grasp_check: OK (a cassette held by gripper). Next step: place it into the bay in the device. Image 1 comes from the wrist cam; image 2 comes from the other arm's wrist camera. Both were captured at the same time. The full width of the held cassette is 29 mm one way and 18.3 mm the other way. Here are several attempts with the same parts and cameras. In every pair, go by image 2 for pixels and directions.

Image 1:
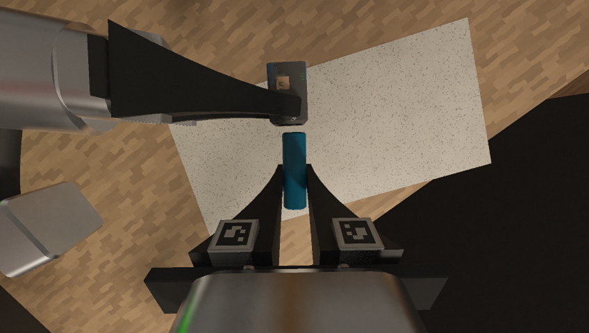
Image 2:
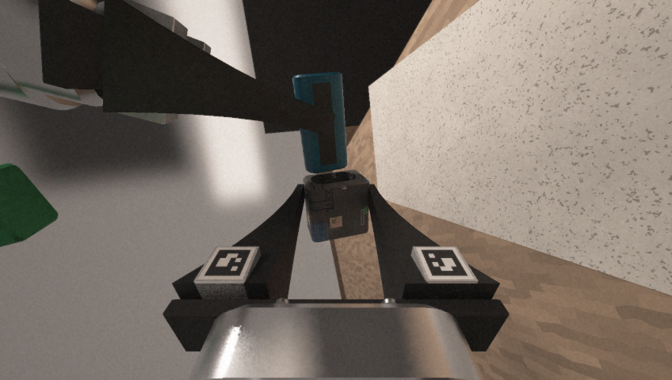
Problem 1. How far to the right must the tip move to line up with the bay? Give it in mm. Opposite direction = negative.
4.2
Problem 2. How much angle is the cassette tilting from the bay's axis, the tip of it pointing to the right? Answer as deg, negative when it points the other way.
2.5
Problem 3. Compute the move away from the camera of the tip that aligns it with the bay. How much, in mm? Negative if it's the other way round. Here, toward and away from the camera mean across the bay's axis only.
-2.4
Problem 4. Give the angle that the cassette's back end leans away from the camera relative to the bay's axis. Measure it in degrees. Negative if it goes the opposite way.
-2.2
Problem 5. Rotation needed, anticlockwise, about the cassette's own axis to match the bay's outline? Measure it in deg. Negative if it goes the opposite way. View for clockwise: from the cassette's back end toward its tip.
0.0
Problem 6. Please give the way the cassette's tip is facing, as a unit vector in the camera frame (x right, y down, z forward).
[0.08, 0.91, 0.41]

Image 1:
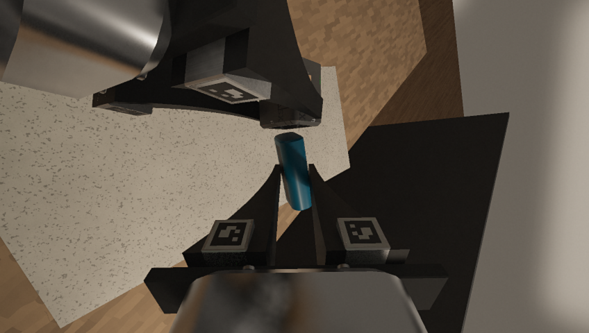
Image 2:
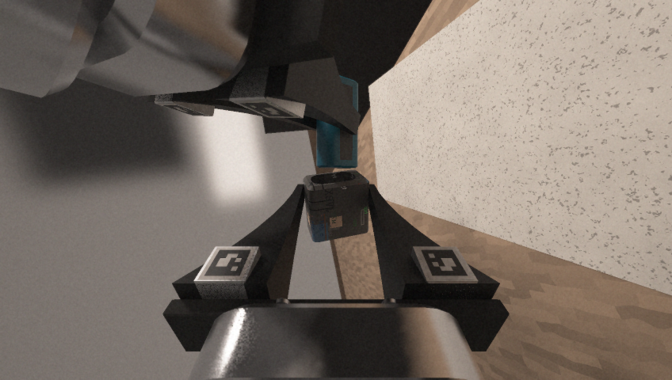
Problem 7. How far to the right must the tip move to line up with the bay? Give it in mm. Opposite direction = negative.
-3.3
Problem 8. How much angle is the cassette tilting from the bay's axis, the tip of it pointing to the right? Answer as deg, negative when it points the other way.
-2.5
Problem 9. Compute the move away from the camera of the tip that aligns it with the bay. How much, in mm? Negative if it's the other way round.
-1.0
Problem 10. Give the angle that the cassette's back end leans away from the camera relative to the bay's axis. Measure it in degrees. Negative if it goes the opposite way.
18.5
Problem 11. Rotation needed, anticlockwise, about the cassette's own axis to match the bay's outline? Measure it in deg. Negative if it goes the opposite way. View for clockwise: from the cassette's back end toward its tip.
-22.9
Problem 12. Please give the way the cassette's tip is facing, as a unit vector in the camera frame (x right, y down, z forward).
[0.00, 1.00, 0.06]

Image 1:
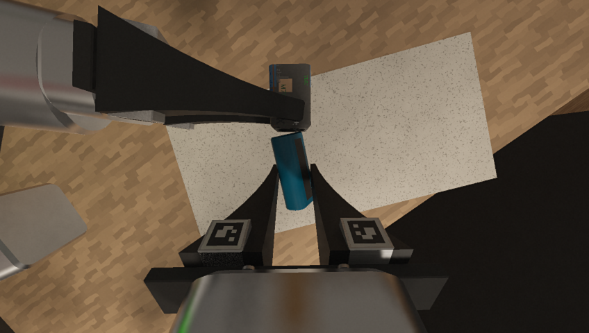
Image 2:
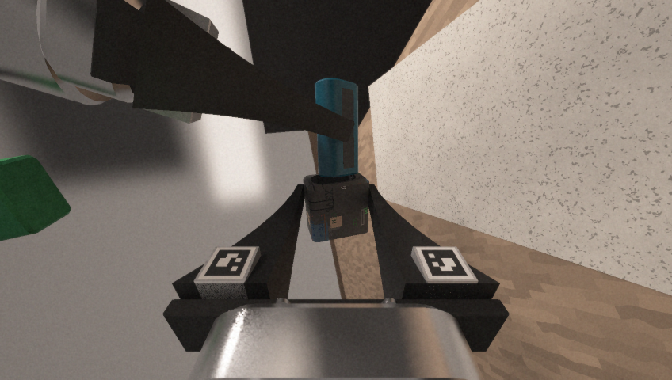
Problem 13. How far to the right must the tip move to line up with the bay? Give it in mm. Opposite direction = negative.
-4.0
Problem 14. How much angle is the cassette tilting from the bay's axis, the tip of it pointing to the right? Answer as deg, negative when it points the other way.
-1.0
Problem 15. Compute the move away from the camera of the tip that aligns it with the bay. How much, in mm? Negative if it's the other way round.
2.9
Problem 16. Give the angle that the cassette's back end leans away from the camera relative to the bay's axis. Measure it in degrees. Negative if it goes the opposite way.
11.8
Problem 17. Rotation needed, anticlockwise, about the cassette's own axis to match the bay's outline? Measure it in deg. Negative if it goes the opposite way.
-30.6
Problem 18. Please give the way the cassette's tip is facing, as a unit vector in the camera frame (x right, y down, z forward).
[0.02, 0.98, 0.18]

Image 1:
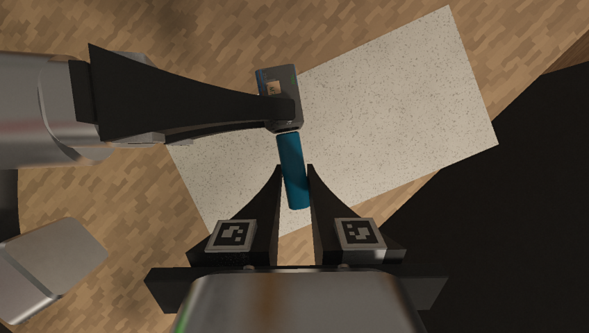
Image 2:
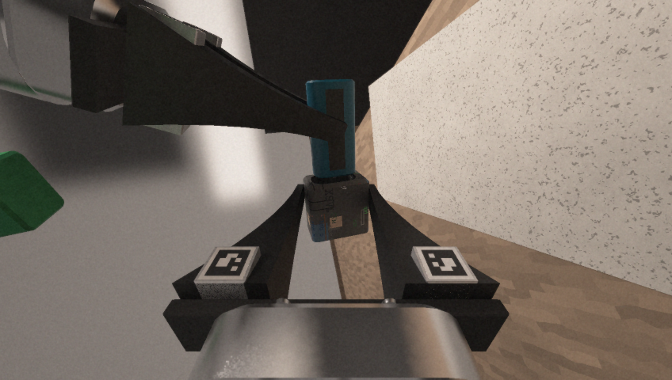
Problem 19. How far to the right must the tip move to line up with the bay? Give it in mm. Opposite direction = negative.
-0.9
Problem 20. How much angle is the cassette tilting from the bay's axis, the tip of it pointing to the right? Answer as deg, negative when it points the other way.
0.2
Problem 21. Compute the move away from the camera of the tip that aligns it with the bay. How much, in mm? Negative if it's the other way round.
-0.4
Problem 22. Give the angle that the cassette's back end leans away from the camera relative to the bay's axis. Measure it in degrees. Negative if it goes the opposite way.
0.1
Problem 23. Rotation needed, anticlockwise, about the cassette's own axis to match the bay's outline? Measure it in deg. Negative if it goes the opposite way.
0.0
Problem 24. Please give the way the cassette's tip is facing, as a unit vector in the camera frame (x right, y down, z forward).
[0.04, 0.93, 0.38]

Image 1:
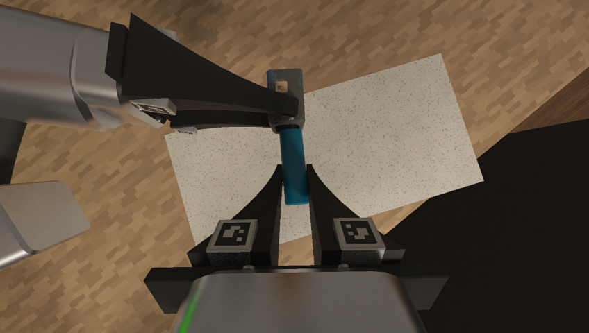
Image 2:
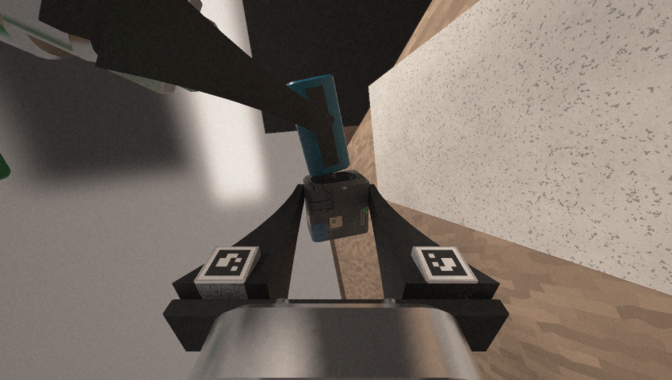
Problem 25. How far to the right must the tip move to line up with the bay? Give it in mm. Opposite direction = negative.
2.1
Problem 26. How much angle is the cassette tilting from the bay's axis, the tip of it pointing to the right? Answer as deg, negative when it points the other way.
9.7
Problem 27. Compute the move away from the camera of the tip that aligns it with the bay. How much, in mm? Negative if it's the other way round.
-2.1
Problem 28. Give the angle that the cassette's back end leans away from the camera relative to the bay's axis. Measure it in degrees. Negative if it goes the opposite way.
-0.1
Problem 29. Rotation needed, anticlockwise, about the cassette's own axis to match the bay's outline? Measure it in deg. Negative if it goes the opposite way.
-1.6
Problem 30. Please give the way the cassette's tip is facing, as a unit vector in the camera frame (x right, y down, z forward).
[0.21, 0.90, 0.38]

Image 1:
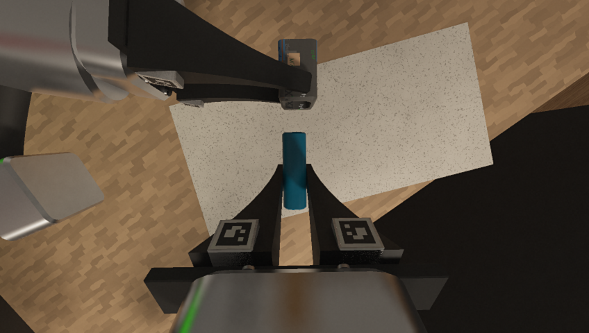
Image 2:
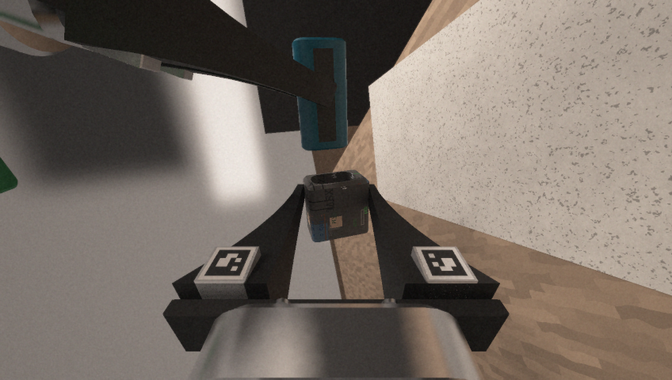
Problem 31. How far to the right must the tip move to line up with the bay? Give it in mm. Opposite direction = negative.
4.6
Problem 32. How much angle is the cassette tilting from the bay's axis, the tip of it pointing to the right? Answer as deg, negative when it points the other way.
0.0
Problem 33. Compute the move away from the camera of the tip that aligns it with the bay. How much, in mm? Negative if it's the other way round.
4.6
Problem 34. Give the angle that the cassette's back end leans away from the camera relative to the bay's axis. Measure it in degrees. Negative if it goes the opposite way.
0.0
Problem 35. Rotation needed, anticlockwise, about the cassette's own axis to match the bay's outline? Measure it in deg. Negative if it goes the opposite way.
-0.3
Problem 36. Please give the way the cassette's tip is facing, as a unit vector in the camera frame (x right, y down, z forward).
[0.04, 0.93, 0.38]
